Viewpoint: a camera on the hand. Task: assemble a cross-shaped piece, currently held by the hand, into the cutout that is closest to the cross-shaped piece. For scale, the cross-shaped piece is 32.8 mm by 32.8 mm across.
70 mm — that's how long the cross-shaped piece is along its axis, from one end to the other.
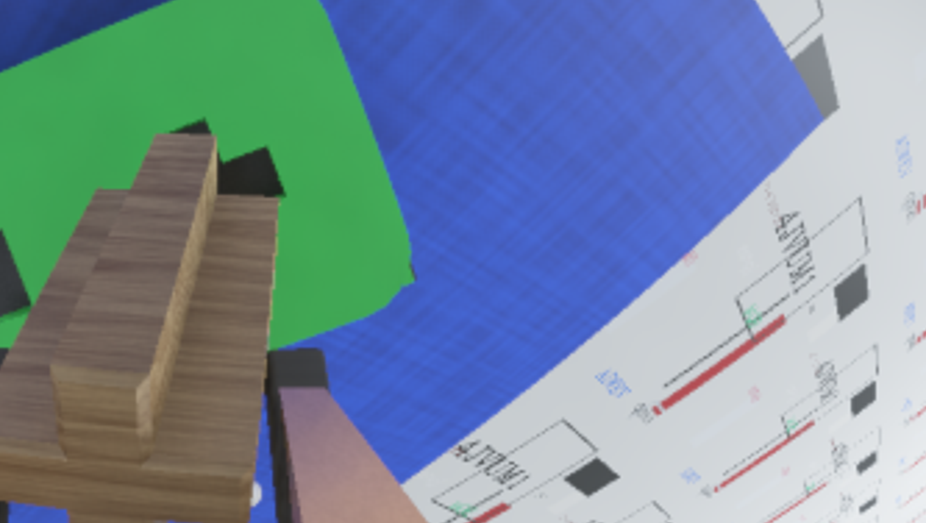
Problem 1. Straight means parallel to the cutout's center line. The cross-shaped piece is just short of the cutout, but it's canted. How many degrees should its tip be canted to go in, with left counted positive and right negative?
+3°
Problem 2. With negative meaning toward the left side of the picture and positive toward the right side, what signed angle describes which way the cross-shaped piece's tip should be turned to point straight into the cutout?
-3°
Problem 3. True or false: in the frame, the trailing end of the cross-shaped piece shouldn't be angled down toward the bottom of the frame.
True
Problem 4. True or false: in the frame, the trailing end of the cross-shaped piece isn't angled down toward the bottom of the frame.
False
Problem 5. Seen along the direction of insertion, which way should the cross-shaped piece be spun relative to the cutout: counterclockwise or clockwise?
It should be spun counterclockwise.
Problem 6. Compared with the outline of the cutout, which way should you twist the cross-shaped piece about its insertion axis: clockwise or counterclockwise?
Twist it counterclockwise.
